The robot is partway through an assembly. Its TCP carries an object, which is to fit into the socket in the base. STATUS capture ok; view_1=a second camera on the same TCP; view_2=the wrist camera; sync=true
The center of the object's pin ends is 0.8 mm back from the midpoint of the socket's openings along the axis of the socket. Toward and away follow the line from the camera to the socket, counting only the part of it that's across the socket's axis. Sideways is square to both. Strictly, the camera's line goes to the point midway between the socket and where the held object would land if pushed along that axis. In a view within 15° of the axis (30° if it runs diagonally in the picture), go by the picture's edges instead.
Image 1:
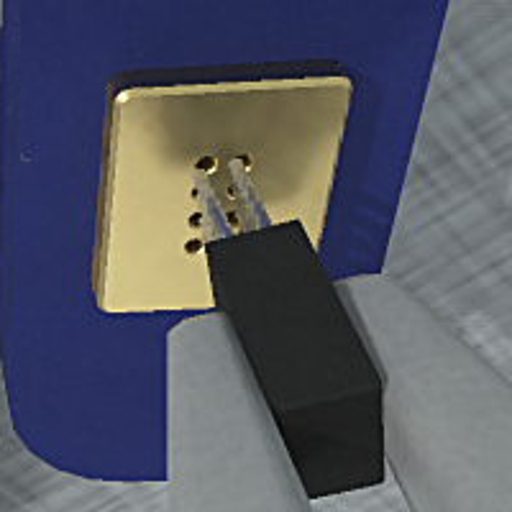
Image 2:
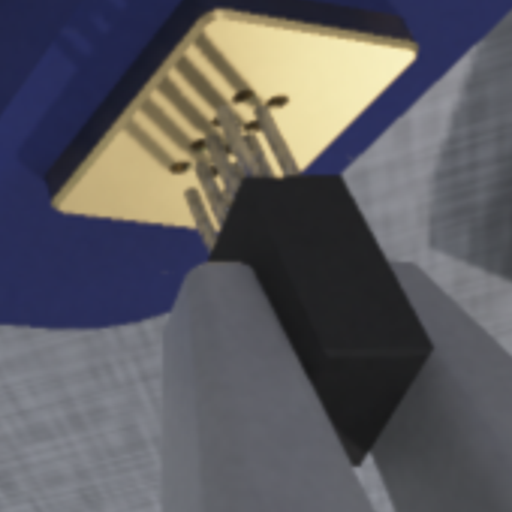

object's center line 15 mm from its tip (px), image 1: (299, 375)
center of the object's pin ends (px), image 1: (221, 204)
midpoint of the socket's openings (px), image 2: (227, 136)
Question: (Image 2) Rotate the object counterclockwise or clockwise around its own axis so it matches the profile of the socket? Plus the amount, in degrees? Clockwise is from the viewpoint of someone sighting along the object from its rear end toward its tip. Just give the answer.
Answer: 14° clockwise
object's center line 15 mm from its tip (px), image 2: (309, 335)
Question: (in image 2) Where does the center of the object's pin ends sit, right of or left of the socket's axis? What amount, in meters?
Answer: 0.0006 m left
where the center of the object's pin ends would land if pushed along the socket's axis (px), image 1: (219, 197)
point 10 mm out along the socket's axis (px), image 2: (280, 264)
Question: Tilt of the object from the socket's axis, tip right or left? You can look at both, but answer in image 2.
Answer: left
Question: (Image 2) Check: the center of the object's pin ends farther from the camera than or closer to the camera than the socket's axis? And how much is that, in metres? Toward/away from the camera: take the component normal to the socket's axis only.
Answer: 0.0006 m farther
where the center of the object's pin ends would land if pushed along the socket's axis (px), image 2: (221, 143)
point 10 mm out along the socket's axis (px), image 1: (259, 302)
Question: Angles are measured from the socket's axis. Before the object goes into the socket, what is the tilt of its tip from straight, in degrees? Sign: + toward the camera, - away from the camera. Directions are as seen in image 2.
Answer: -8°
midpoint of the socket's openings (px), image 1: (218, 206)
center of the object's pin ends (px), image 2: (224, 152)
